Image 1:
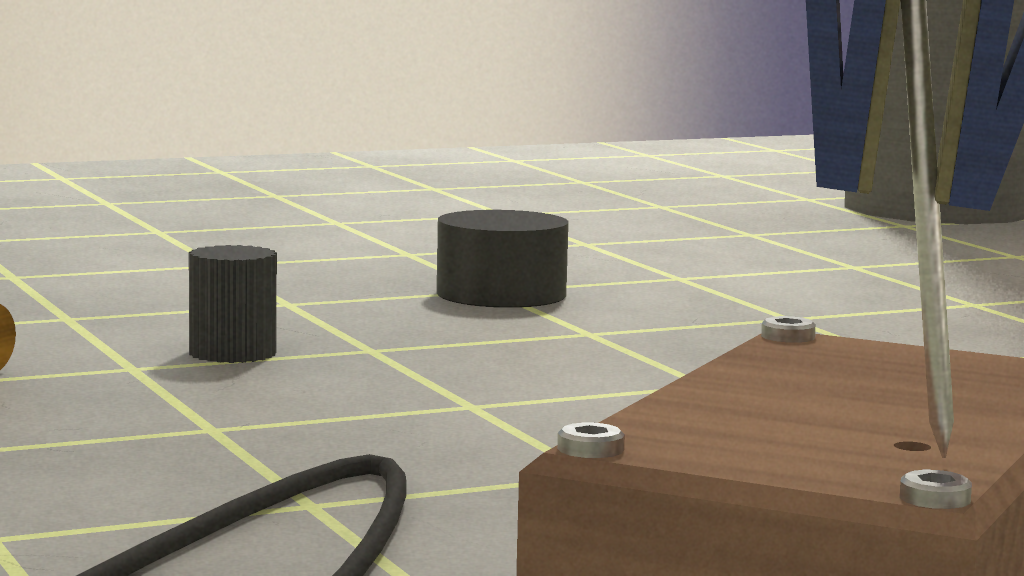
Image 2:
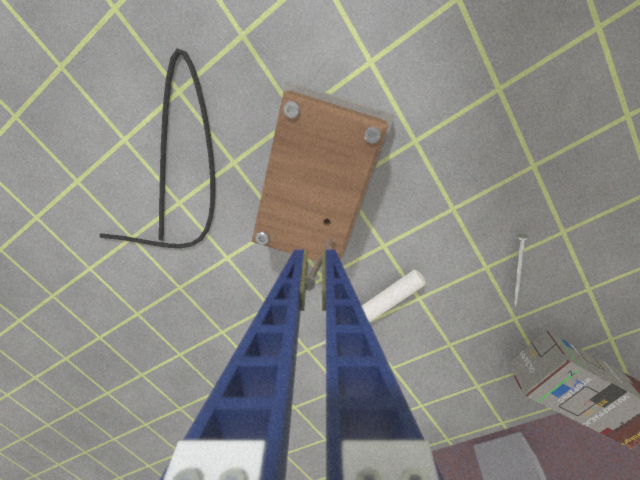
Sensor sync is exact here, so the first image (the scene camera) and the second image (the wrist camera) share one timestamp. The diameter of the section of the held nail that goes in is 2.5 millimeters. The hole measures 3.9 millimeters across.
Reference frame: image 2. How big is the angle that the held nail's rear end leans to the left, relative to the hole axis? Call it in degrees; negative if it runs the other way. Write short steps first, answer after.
Tip at [332, 237]
30 mm back along its center line: [318, 263]
If it were straight, that would be at [327, 268]
The difference has a component of 9.6 px to the left
At about 2.42 px/mm, that's 9.6 / 2.42 = 4.0 mm
Its rear end leans asin(4.0 / 30) = 8° that way, so its tip points to the right
Answer: 8
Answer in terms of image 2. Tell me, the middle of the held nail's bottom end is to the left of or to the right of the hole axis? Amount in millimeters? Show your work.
Tip at [332, 237], hole at [326, 222]
Gap along the axis ≈ 0.9 mm
Pushed straight in, it lands at [333, 236]
Its miss has a component of 8.6 px to the right
Scale that way ≈ 2.04 px/mm
Offset = 8.6 / 2.04 = 4.2 mm
Answer: 4.2 mm right
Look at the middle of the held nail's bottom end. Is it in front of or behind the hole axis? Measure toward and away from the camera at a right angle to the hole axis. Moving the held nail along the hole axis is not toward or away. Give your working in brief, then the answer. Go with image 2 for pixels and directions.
Image 2: tip at [332, 237], hole at [326, 222]
Image 1: tip at [944, 457], hole at [912, 446]
Let g be the gap along the axis, d the offset away from image 2's camera, and s the offset to the right in image 2
s ≈ 4.2 mm
In image 2 it looks 6.5 mm out along the axis: 0.4 g + 0.92 d - 0.03 s = 6.5
In image 1 it looks -0.9 mm out along the axis: 0.97 g - 0.25 d - 0.04 s = -0.9
Solving: g = 1.0 mm, d = 6.8 mm
Answer: behind
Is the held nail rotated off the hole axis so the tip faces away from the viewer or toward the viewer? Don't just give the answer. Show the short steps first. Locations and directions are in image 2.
Tip at [332, 237]
30 mm back along its center line: [318, 263]
If it were straight, that would be at [327, 268]
The difference has a component of 3.0 px toward the viewer
At about 2.09 px/mm, that's 3.0 / 2.09 = 1.4 mm
Its rear end leans asin(1.4 / 30) = 3° that way, so its tip points away from the viewer
Answer: away
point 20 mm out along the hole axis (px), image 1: [923, 257]
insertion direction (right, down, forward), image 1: [-0.02, 0.98, 0.19]
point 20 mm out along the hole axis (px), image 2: [322, 240]
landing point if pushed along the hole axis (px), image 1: [943, 466]
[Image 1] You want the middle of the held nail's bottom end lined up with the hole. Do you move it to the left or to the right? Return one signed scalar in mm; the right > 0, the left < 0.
-3.3
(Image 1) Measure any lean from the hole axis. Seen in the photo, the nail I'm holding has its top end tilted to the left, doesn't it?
Yes
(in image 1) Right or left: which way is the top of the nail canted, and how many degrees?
Left, 7 degrees
